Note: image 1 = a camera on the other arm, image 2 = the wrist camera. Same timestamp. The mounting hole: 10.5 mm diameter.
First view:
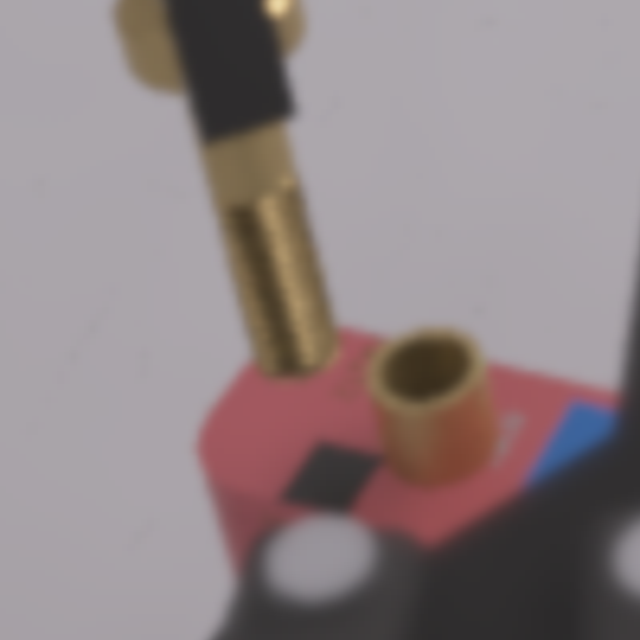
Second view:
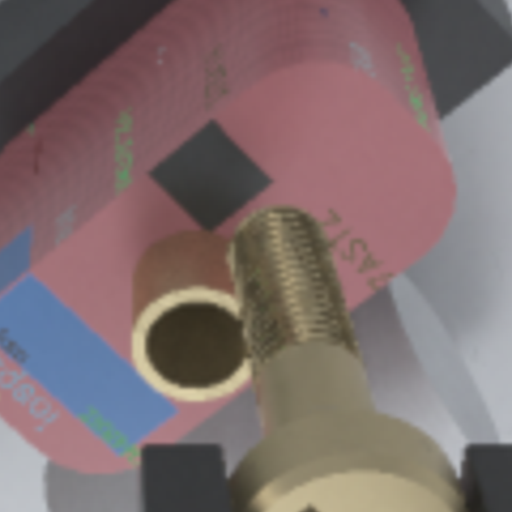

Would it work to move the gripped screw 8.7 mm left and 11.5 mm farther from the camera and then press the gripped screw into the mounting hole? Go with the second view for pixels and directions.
No. Tilt the gripped screw's rear end 3° left, pivoting on its leading end. Then make that move, and push it straight in.
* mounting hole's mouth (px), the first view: [425, 368]
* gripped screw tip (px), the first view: [298, 354]
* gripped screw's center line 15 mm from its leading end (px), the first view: [271, 251]
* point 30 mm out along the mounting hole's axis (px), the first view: [382, 166]
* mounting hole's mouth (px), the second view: [196, 345]
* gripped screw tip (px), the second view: [277, 247]
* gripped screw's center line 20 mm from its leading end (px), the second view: [303, 355]
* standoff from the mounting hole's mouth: 1.9 mm
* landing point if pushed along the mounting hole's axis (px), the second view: [276, 238]
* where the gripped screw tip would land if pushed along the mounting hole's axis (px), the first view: [301, 366]
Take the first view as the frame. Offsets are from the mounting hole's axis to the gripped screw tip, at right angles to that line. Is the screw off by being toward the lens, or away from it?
Away from the lens, 5.5 mm.
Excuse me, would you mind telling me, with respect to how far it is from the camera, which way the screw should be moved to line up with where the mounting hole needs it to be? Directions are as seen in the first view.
Nearer the camera
